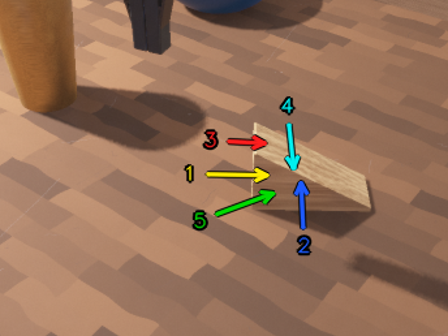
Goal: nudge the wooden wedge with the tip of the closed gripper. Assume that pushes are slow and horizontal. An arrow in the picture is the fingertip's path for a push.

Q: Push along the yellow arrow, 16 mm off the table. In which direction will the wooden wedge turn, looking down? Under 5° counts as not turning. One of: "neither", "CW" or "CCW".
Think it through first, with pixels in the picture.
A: The push goes from (208, 174) to (266, 175).
In the picture, it goes mostly right.
The center of mass is at (294, 175).
The push's line passes through the center of mass.
Pushing right, through the center of mass, slides it with almost no turn.
Answer: neither
